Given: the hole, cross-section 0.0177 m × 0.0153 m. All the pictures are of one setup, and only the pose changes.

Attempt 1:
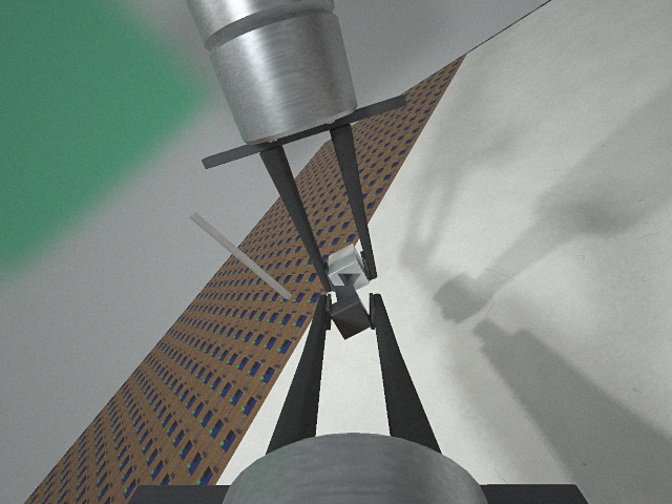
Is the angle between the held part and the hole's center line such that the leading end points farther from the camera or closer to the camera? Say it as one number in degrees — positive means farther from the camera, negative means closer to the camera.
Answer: 2
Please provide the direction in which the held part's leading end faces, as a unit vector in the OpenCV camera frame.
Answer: [-0.12, -0.32, 0.94]
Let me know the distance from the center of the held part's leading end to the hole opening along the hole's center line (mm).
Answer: 12.6

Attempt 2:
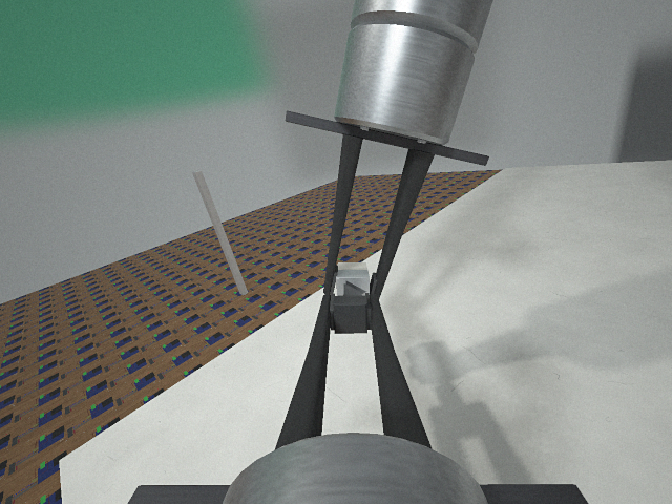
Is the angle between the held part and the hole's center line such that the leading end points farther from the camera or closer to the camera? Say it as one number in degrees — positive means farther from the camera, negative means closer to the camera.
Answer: -1
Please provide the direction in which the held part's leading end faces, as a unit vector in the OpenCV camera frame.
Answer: [0.01, -0.27, 0.96]
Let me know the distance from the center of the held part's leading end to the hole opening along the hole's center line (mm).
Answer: 3.5
